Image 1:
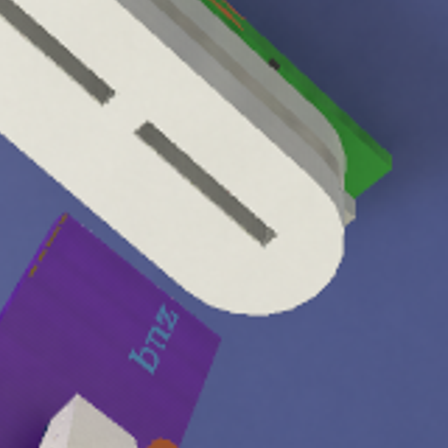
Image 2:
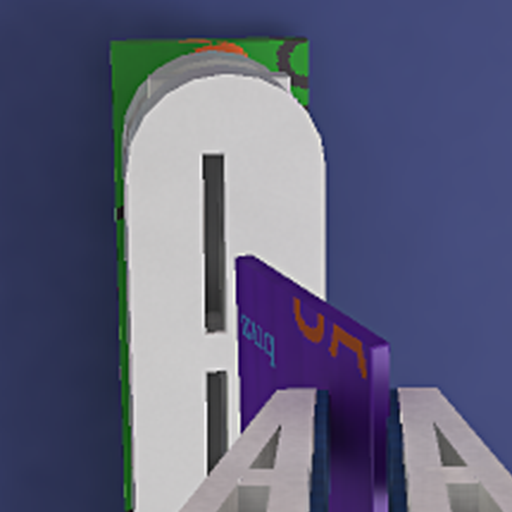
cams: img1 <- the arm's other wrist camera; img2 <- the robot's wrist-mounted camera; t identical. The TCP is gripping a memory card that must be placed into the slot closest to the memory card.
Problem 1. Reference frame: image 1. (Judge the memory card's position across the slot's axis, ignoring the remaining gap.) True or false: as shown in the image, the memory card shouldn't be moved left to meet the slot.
True
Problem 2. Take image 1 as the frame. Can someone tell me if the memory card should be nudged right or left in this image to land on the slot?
It should be nudged right.
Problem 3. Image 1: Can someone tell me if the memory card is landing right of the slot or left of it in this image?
It's landing left of it.
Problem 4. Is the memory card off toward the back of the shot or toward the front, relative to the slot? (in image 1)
Toward the front
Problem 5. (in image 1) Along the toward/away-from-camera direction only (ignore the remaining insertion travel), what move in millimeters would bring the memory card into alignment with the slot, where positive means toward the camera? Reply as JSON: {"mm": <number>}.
{"mm": -1.8}
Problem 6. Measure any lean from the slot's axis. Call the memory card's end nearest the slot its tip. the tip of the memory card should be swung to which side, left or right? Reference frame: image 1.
left
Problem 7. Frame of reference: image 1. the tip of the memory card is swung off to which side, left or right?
right
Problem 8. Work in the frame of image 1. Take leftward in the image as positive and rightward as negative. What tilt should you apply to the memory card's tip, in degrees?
8°
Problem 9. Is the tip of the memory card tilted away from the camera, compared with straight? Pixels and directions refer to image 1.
No
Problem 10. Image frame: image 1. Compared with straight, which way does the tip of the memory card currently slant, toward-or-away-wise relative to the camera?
Toward the camera
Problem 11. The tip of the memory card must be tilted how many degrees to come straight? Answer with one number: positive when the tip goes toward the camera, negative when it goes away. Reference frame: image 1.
-15°
